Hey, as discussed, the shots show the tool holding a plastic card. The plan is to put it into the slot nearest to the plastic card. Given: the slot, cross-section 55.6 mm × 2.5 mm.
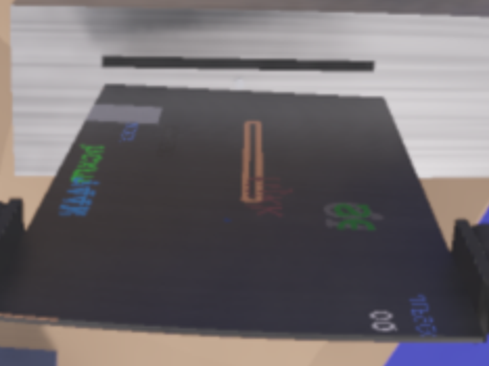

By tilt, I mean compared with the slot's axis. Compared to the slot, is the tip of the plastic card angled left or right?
Right.
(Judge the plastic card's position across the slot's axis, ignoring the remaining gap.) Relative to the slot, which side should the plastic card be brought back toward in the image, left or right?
Right
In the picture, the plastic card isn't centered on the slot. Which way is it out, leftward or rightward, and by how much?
Leftward, 1.1 mm
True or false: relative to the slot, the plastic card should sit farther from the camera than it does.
False
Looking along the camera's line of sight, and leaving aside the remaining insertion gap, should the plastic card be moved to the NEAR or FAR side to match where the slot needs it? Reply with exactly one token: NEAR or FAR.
NEAR
